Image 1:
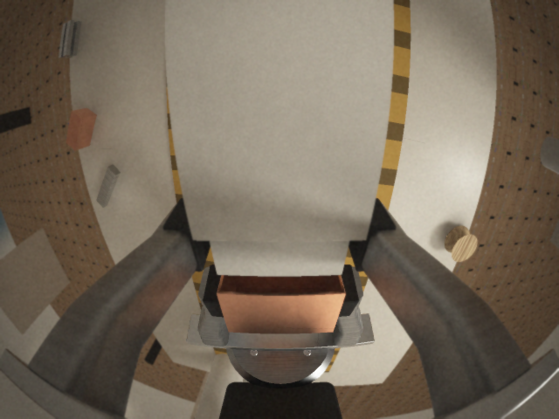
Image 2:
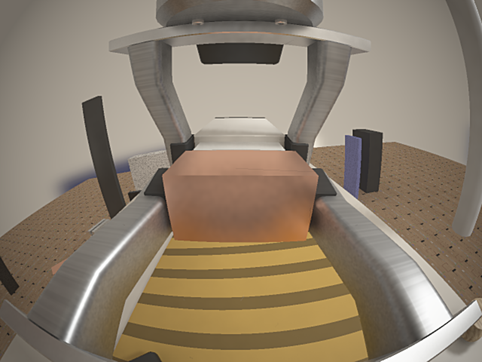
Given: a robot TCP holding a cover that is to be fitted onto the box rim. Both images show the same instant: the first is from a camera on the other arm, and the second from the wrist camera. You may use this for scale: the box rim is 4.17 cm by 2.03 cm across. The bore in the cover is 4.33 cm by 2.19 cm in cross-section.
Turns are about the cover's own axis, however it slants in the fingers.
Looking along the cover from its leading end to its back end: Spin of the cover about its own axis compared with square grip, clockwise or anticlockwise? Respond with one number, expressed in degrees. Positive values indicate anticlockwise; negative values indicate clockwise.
0.0
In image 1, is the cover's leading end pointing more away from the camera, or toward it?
Toward
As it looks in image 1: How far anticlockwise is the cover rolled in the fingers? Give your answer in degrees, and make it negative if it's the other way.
0.0
